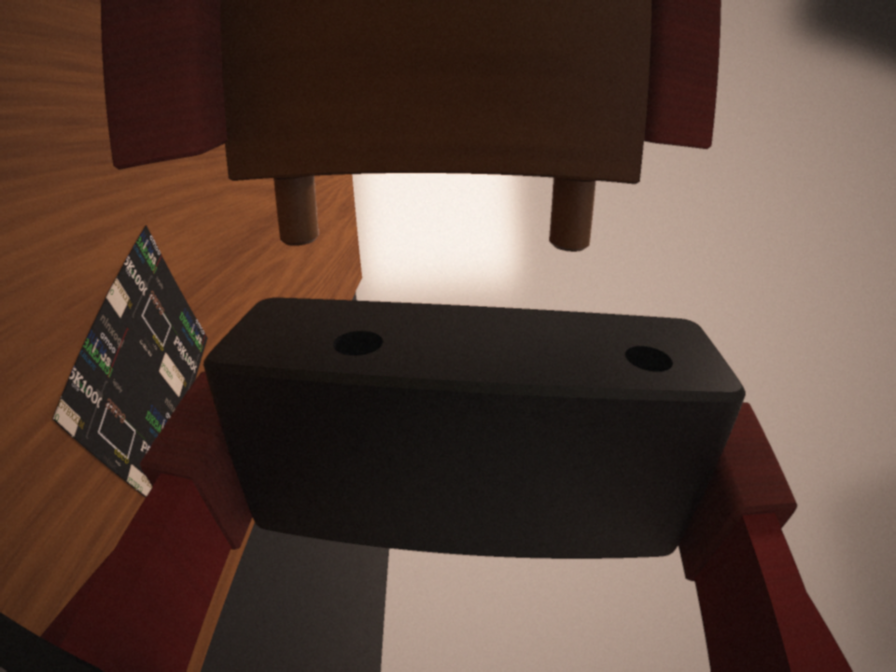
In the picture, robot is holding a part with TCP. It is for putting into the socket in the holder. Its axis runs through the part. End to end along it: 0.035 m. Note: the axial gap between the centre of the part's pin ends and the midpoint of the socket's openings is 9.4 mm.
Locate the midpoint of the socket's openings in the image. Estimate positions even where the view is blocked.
[505, 351]
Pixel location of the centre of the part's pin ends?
[430, 241]
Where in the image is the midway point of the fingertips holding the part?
[429, 128]
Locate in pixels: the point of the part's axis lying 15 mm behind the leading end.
[429, 118]
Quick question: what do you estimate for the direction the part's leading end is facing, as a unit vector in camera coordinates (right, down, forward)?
[0.00, 0.88, 0.48]
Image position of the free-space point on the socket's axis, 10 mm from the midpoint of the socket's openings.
[511, 267]
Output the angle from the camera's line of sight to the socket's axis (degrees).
60.0
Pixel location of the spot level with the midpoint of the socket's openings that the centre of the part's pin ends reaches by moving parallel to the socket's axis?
[430, 311]
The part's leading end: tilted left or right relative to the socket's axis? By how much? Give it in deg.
0.6° right
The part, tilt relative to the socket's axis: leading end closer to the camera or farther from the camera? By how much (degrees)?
0.1° closer
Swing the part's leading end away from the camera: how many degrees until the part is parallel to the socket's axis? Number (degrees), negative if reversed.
+0.1
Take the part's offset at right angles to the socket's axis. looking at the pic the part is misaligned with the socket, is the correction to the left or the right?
to the right
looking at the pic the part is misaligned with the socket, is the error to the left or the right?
to the left
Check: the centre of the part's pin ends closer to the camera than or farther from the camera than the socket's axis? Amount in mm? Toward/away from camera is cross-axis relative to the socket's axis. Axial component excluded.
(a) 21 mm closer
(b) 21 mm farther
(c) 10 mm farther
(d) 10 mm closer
c
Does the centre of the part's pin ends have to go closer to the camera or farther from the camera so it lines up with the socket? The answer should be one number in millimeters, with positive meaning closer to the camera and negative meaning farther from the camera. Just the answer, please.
+10
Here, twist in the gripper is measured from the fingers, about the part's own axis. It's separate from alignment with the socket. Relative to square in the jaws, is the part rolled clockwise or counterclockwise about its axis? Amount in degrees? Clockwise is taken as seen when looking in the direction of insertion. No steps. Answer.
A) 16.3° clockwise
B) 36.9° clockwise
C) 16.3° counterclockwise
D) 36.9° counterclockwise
A
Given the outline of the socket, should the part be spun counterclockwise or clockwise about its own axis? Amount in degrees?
1.0° clockwise
